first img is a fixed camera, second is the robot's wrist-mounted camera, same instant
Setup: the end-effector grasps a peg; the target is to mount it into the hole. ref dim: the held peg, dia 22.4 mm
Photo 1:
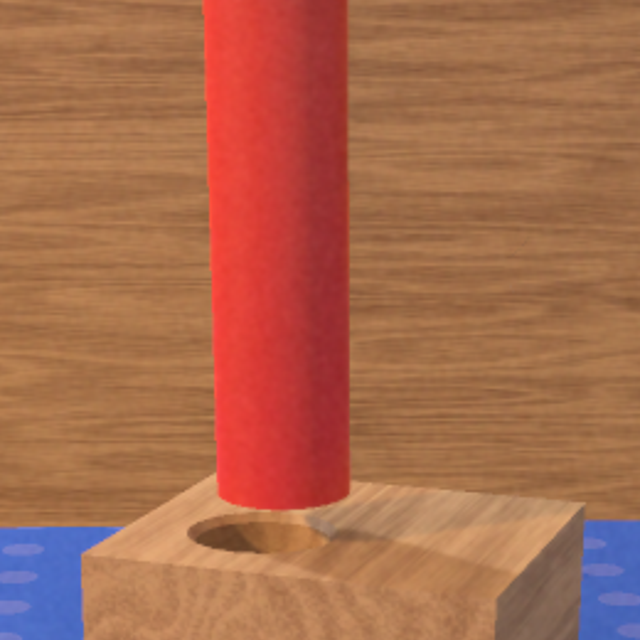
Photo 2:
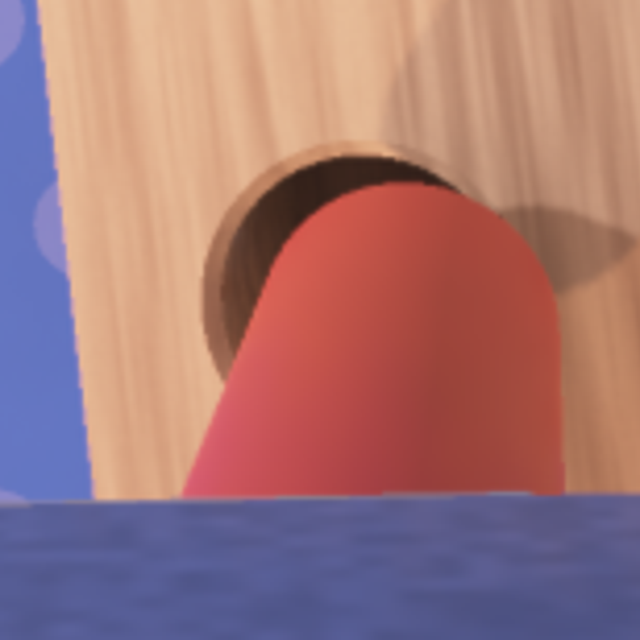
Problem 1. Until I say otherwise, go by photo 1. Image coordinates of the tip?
(283, 491)
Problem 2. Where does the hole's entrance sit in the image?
(263, 532)
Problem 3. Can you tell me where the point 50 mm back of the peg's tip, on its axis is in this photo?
(278, 189)
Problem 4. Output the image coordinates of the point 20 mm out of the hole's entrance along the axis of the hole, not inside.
(262, 416)
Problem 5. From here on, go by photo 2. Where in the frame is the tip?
(409, 331)
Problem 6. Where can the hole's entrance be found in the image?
(364, 305)
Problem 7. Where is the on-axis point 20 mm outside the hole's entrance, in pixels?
(343, 381)
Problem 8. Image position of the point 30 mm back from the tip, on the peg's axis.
(382, 481)
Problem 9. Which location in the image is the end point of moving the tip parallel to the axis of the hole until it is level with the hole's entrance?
(414, 304)
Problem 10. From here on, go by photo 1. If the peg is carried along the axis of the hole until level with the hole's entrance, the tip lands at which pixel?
(284, 534)
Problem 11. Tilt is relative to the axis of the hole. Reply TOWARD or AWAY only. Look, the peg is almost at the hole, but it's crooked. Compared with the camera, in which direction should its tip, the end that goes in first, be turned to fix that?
TOWARD
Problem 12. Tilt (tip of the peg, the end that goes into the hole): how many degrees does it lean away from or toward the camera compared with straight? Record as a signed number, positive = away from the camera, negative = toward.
2°
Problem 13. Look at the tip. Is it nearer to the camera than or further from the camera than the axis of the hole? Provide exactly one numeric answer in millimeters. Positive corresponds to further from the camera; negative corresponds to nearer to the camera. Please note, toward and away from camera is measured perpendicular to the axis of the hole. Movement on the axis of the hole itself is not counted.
-1.6
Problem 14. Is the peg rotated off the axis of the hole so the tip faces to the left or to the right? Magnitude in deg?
Right, 1 deg
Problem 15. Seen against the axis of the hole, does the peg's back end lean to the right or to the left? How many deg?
Left, 1 deg
